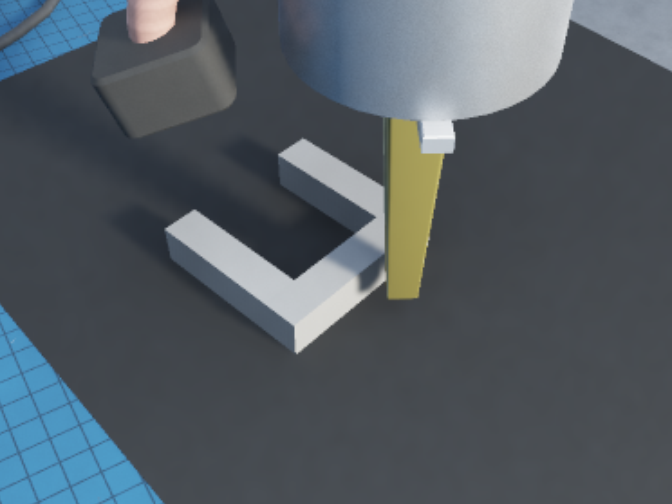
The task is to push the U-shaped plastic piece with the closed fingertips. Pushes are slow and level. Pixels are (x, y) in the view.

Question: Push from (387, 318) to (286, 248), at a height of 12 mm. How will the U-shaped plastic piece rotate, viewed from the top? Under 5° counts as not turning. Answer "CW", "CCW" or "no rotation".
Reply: CW
